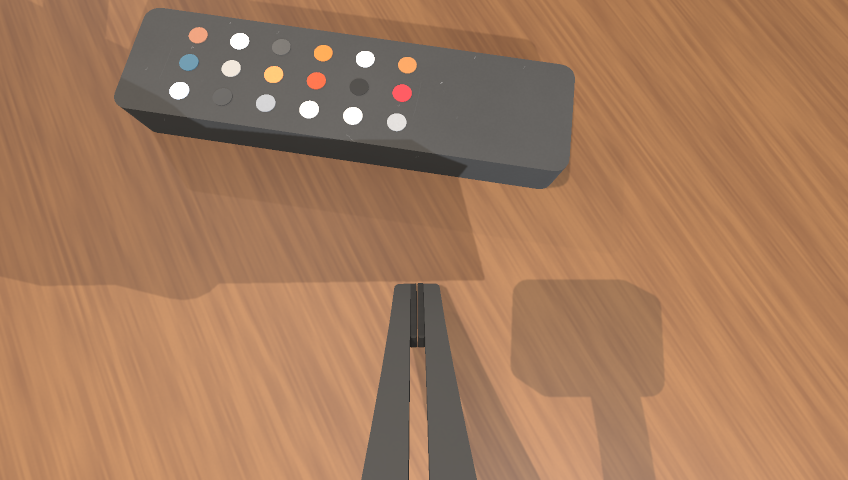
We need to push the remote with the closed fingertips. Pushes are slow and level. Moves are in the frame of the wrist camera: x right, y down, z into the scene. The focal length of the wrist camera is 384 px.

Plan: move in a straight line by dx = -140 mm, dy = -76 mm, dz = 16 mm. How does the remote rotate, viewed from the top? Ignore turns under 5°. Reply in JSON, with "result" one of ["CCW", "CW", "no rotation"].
{"result": "no rotation"}
